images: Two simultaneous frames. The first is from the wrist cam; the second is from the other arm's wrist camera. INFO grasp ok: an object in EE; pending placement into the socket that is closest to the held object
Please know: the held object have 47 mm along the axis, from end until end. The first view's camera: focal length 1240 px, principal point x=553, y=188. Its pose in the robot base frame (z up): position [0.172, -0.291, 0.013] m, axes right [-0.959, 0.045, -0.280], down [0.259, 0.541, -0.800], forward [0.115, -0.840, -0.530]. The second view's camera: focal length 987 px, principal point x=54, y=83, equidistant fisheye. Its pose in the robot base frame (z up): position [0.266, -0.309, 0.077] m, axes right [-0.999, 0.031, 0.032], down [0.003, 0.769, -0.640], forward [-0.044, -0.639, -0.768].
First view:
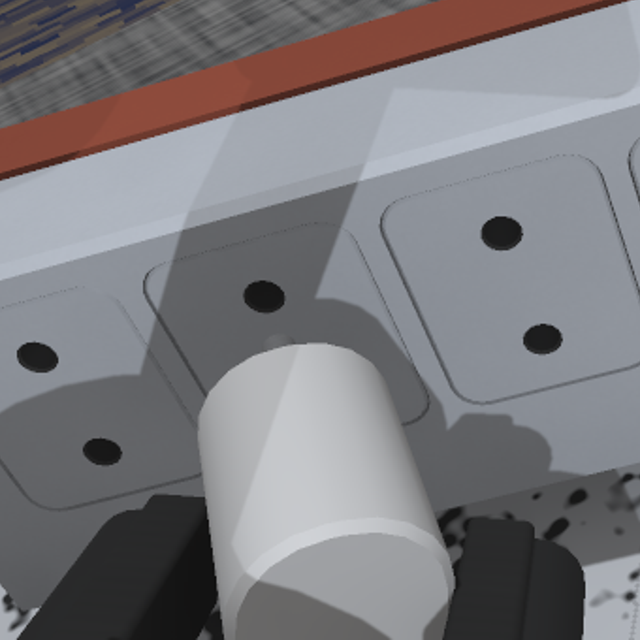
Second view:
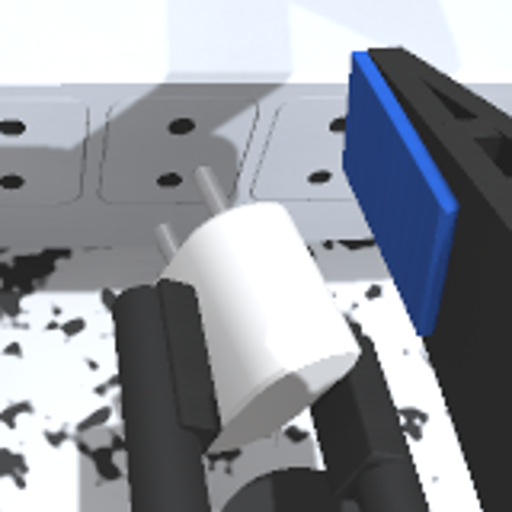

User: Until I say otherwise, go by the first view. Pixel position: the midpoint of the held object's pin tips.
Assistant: x=284, y=405
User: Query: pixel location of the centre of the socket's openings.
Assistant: x=291, y=348
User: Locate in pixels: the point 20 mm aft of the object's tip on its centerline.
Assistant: x=308, y=504
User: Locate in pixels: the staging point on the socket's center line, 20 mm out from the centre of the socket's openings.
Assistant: x=270, y=451
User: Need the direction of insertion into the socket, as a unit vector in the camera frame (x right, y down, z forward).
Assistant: [-0.05, -0.54, 0.84]
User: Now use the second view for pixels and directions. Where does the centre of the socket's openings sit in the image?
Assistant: x=175, y=154
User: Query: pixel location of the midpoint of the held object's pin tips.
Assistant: x=180, y=199
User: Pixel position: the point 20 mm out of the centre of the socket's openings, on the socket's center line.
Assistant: x=185, y=238
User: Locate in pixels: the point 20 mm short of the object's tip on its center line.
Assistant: x=219, y=282
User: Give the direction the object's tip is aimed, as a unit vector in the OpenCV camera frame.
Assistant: [-0.32, -0.74, 0.60]
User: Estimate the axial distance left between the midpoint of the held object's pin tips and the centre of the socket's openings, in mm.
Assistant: 10 mm
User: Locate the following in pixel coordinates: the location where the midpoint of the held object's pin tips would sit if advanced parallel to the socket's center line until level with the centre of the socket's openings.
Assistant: x=174, y=157
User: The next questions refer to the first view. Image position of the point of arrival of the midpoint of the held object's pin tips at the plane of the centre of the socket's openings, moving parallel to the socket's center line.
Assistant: x=294, y=353
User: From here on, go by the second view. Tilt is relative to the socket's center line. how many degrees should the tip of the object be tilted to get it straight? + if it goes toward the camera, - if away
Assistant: -4°
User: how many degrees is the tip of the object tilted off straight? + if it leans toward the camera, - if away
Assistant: +4°
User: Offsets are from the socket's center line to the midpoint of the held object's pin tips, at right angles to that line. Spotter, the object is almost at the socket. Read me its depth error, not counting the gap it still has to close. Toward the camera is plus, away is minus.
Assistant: -1 mm
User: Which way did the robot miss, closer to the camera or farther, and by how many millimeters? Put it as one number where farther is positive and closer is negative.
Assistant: +1 mm
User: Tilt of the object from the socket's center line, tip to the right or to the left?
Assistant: Left
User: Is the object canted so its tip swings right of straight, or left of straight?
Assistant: Left
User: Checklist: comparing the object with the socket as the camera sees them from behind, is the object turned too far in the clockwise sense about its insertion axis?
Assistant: Yes
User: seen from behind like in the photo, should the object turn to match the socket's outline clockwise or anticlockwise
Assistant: anticlockwise
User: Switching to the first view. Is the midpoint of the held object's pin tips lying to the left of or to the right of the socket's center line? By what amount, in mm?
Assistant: Right, 1 mm
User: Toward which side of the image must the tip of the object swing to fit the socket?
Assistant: Right
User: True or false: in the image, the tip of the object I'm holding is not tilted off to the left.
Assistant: False
